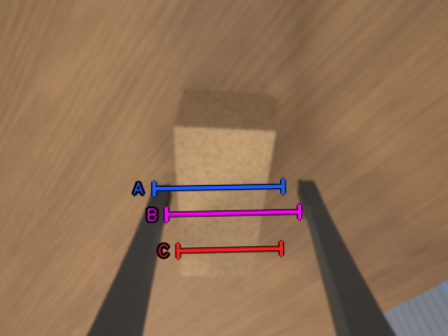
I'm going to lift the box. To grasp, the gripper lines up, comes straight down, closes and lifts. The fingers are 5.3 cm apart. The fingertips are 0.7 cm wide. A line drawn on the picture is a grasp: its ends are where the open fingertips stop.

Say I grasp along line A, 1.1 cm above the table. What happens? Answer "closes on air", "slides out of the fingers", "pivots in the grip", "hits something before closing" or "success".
success
